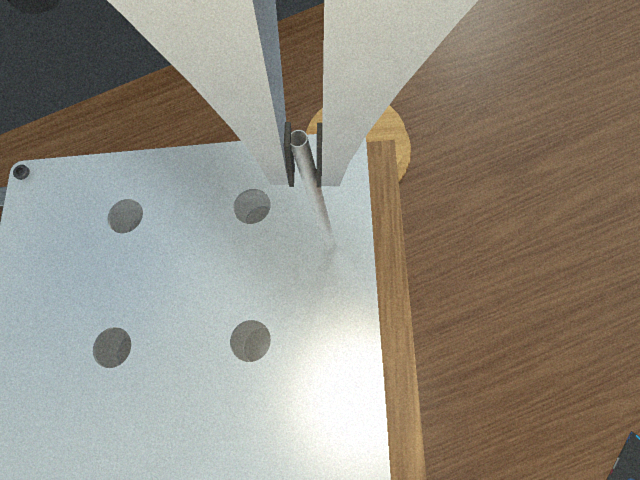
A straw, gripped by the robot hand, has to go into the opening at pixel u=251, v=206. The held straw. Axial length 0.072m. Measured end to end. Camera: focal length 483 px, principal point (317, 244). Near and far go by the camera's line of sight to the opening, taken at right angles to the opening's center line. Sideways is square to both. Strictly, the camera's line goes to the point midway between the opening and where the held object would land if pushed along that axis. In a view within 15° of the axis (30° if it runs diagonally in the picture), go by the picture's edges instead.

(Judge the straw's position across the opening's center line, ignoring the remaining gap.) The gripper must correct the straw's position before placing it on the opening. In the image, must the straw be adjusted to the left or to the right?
To the left
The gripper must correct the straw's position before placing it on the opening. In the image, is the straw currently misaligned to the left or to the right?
To the right
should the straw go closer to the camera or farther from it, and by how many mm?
farther from the camera, 27.1 mm
